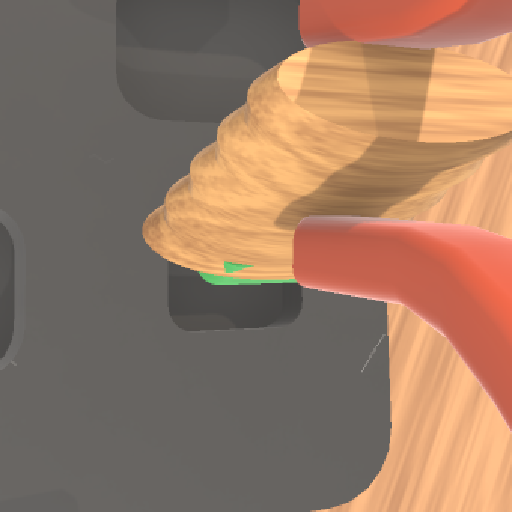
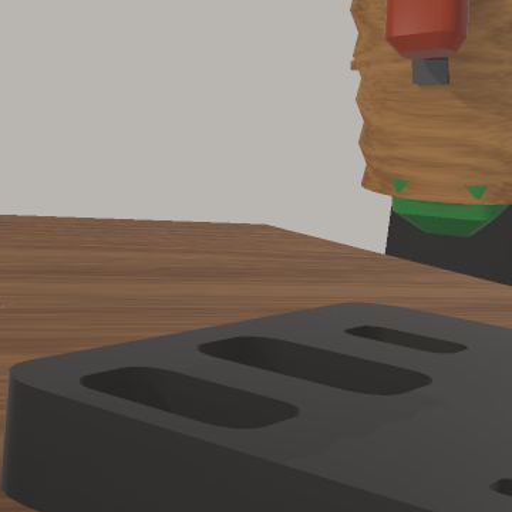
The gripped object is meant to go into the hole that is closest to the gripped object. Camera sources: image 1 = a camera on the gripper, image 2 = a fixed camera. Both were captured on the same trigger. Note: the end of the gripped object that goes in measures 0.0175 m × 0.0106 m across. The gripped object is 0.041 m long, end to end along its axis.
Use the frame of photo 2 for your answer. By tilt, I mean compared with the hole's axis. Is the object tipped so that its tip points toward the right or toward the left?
Its tip points toward the right.

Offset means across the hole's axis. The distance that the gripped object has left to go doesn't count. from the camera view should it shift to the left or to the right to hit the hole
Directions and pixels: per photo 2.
to the left

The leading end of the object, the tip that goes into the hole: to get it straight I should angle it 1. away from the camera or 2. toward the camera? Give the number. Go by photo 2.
2

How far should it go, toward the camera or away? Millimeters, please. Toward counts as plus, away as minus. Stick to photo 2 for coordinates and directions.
-5 mm
